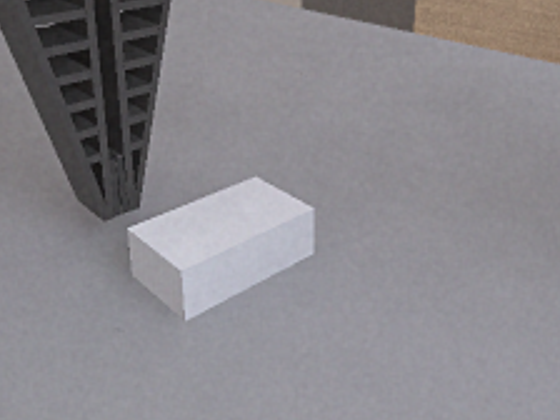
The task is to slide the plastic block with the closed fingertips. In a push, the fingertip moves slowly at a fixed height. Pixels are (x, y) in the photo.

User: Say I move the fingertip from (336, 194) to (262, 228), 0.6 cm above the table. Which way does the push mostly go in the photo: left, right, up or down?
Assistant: left

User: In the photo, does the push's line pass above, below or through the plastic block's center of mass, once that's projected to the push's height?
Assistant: Through it

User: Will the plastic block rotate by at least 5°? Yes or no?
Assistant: No
